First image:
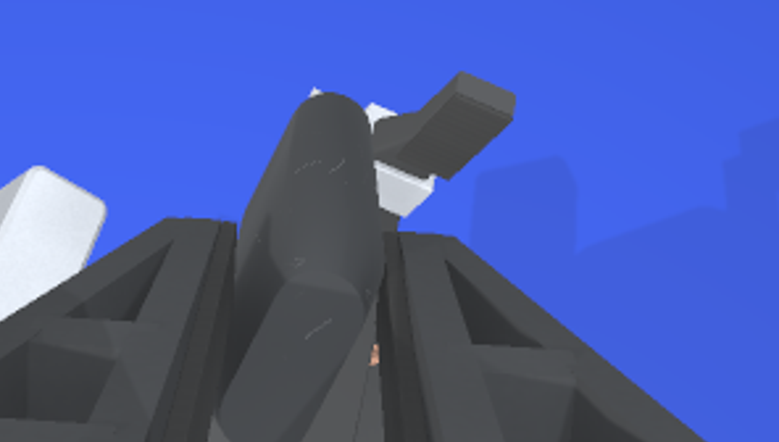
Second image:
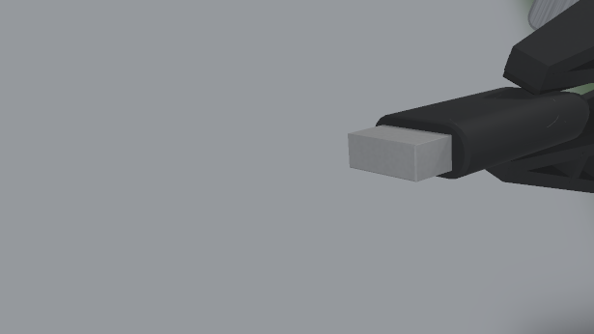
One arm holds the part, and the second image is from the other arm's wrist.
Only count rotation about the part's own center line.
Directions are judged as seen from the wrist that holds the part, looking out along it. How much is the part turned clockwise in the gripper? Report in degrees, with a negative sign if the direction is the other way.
23
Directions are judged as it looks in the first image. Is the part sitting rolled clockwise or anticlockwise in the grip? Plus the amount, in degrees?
clockwise, 23 degrees
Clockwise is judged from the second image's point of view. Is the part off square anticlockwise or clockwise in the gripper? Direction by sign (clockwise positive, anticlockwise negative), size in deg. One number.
-23
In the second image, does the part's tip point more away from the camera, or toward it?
toward
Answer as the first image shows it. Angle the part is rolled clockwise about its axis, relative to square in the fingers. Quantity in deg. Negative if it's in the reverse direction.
23
